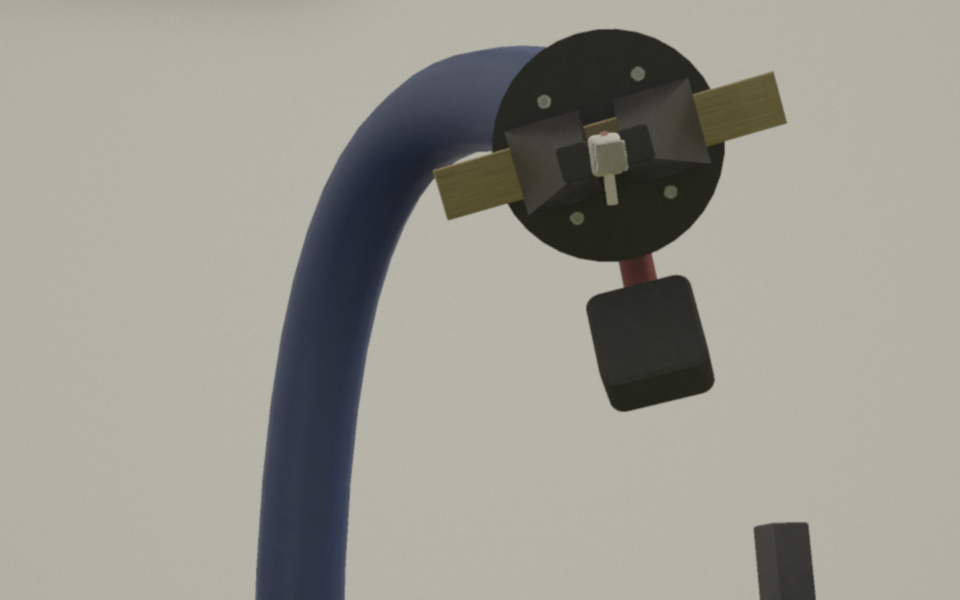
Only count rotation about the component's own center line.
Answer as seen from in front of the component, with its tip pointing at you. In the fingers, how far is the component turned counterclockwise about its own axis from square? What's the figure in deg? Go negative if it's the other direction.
-8.0
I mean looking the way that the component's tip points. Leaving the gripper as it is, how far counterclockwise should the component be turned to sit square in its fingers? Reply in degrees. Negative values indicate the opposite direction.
-8.0
